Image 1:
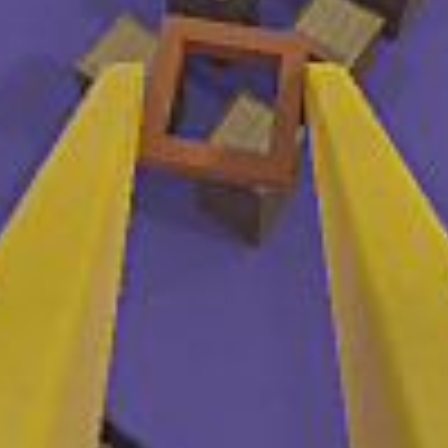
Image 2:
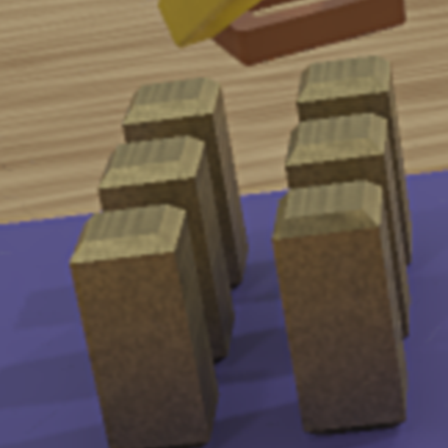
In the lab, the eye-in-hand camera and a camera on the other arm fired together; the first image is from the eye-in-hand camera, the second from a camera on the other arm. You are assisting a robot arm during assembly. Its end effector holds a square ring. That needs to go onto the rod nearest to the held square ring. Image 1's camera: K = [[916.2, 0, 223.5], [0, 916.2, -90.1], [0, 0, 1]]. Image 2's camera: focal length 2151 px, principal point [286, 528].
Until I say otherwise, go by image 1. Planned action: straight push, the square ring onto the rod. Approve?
No. Swing the square ring's tail end 3° away from the camera, pivoting on its leading end. Twist it 25° clockwise, as seen from its tail end. Move the square ring 4.5 mm right and 8.0 mm away from the camera. Then slide it straight on.

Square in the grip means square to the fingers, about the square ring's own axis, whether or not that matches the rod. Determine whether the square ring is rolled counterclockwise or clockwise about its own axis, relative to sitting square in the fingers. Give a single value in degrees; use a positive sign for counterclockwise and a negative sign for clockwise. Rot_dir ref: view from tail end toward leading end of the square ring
-10
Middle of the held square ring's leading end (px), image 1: [223, 105]
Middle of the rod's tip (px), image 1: [251, 133]
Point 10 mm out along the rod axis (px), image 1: [253, 108]
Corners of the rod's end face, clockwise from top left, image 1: [243, 95], [292, 126], [259, 174], [209, 140]
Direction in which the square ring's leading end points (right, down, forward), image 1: [0.00, 0.57, 0.82]
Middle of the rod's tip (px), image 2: [325, 199]
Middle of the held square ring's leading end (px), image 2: [294, 22]
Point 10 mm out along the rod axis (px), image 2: [314, 128]
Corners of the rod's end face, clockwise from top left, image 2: [289, 189], [365, 180], [362, 208], [285, 218]
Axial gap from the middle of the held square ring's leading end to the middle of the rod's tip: 27.0 mm
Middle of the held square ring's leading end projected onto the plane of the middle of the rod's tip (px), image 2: [325, 224]
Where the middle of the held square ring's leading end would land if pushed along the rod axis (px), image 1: [222, 177]

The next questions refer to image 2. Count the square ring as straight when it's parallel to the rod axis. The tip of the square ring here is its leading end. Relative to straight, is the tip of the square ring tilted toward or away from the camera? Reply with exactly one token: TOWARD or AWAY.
AWAY
